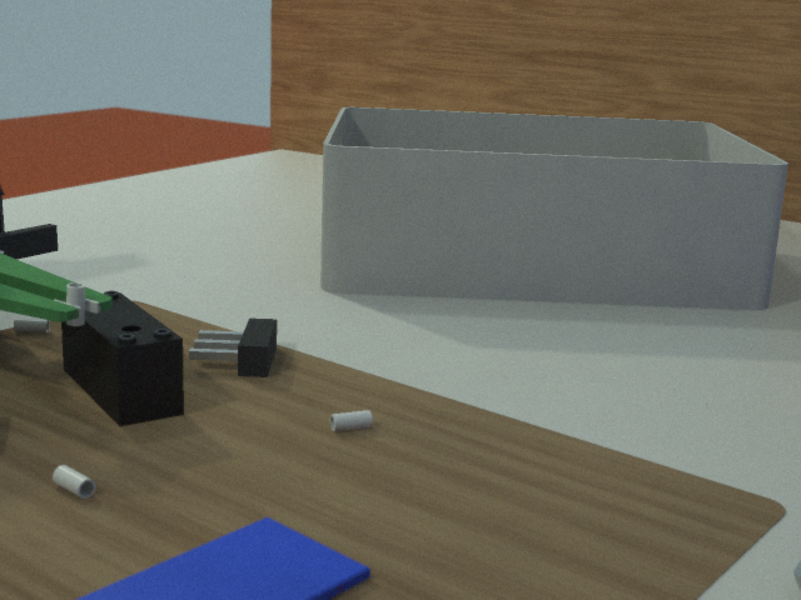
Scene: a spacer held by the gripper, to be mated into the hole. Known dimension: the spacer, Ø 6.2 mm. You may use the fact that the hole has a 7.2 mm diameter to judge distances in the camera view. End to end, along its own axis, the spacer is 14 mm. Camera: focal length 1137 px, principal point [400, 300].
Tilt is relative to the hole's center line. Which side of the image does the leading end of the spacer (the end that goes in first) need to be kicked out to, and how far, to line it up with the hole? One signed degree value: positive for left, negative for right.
-3°

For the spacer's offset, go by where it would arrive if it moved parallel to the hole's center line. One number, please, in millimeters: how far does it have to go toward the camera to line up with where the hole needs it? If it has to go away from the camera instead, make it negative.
-7 mm

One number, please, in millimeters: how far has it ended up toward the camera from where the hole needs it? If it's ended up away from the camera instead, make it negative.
+7 mm

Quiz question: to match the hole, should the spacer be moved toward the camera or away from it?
Away from it

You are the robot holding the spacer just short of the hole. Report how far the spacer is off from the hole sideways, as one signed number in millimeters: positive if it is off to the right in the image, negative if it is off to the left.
-19 mm

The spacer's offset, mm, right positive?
-19 mm
